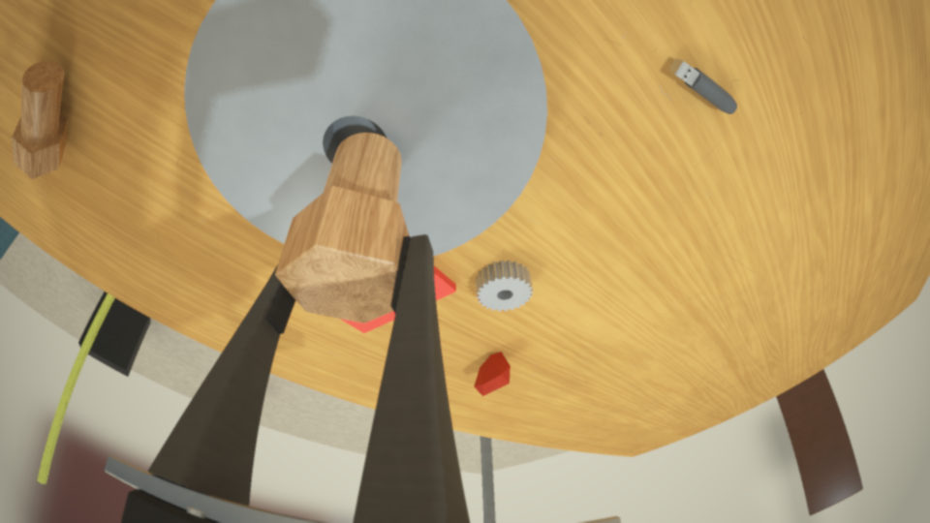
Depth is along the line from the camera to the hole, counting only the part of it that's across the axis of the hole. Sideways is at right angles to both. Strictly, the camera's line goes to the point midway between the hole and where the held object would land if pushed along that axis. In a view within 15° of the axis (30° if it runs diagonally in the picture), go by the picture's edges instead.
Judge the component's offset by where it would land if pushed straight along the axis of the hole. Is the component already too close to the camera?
No
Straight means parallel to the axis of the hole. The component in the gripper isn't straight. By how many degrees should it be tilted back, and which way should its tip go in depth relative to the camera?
4°, tip away from the camera
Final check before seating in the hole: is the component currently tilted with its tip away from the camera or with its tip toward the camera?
It is tilted with its tip 4° toward the camera.
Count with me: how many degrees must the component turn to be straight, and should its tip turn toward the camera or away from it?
4 degrees, away from the camera.
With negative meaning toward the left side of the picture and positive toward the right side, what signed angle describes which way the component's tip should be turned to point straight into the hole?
+4°
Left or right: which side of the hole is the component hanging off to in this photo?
right
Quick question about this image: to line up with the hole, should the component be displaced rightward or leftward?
It should be displaced leftward.
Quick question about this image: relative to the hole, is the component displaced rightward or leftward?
It's displaced rightward.
